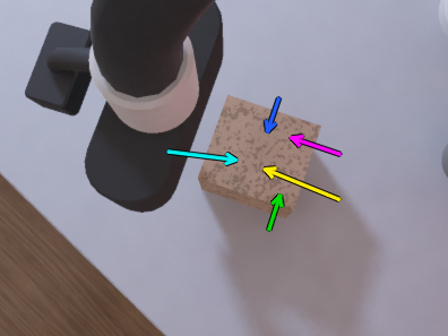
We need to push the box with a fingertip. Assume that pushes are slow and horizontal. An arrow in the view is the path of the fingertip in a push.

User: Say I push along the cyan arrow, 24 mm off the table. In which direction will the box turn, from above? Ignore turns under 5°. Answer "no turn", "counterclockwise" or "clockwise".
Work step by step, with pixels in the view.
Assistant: The push goes from (168, 151) to (235, 160).
In the view, it goes mostly right.
The center of mass is at (258, 159).
The push's line passes through the center of mass.
Pushing right, through the center of mass, slides it with almost no turn.
Answer: no turn
